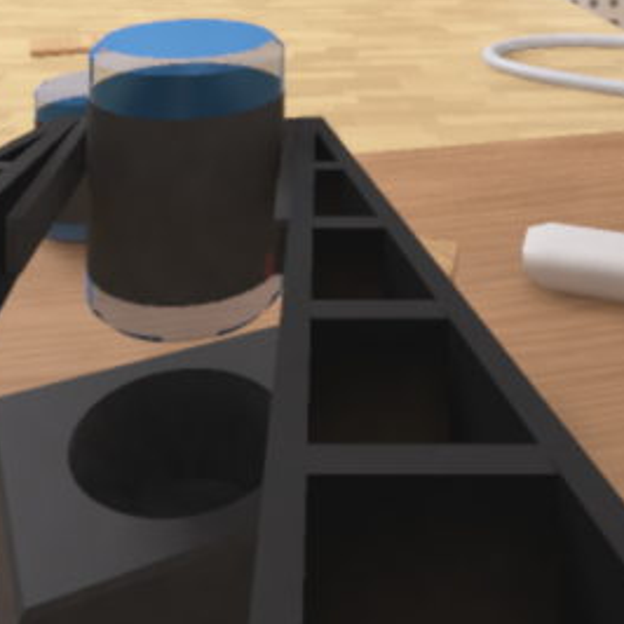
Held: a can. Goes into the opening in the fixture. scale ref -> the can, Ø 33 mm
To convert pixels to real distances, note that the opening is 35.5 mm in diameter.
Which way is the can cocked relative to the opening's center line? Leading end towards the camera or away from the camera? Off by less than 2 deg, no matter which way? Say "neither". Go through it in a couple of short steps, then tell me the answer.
If it were straight, the can would be seen about 63° from end-on
It's seen about 63° from end-on
Its tail end leans 63 - 63 = 0°
Final answer: neither
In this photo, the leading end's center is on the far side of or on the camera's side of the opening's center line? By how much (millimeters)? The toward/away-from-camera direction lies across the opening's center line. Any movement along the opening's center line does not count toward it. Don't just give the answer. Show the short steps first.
Leading end at (186, 293), opening at (181, 434)
Gap along the axis ≈ 19.8 mm
Pushed straight in, it lands at (186, 413)
Its miss has a component of 20.1 px away from the camera
Scale that way ≈ 4.01 px/mm
Offset = 20.1 / 4.01 = 5.0 mm
Final answer: 5.0 mm to the far side
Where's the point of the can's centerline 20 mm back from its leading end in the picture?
(187, 173)
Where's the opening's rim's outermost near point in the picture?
(180, 518)
